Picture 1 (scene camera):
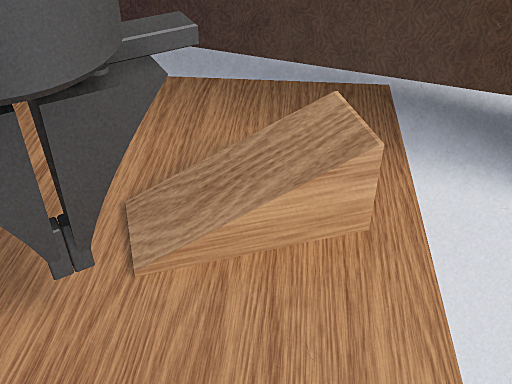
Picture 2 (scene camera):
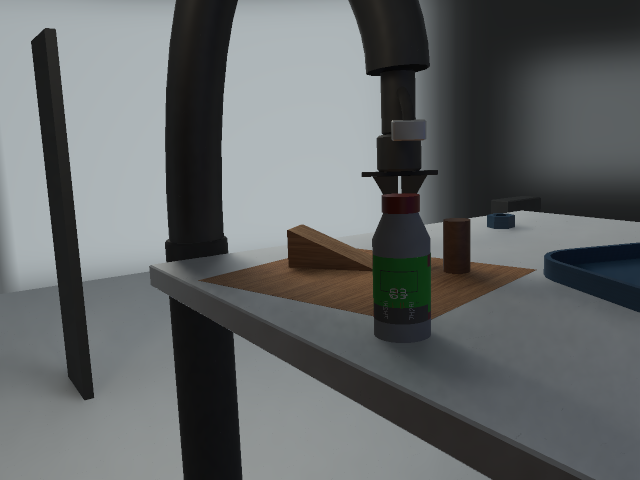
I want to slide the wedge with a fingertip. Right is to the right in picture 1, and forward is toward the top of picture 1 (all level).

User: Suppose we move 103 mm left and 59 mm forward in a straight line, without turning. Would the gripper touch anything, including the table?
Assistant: Yes
